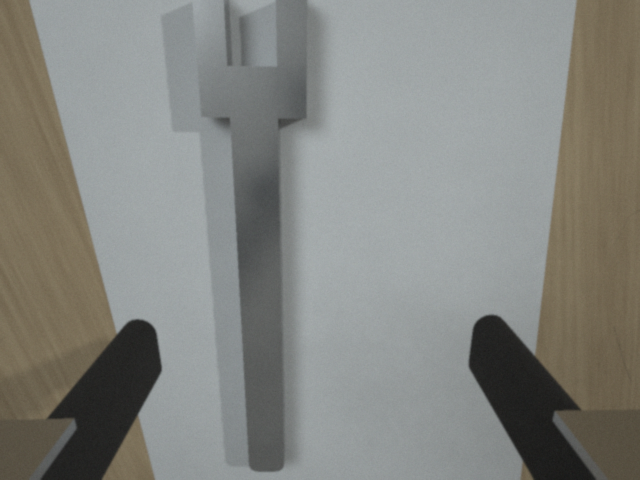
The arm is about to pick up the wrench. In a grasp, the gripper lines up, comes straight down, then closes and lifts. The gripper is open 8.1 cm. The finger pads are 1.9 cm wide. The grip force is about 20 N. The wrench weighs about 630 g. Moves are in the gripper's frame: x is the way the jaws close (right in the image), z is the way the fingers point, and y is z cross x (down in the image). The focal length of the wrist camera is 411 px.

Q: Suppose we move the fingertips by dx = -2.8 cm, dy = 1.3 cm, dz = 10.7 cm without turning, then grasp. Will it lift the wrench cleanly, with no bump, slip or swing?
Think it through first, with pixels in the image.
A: Open fingertips: (182, 252) and (338, 250)
Their height above the table: 0.6 cm
Way in: clear.
The fingers overlap it by 0.7 cm from their tips.
Width at the pads: 2.1 cm
Once gripped, the pads press on it head-on.
Weight: about 630 g
Center of mass: (260, 253), 0.1 cm horizontally from the middle of where it's gripped
The pads can hold that.
Answer: Yes.

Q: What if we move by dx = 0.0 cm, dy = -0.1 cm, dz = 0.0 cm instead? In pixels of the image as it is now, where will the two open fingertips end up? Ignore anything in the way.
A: (160, 343) and (468, 338)

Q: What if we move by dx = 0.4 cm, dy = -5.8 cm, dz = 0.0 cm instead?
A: (147, 118) and (517, 116)

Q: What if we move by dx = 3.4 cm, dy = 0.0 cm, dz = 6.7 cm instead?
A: (299, 254) and (492, 252)

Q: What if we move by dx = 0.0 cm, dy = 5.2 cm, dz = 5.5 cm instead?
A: (221, 379) and (409, 376)

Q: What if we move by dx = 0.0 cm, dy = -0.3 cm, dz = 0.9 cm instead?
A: (171, 320) and (457, 317)

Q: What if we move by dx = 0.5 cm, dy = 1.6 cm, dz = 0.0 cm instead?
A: (186, 396) and (479, 392)
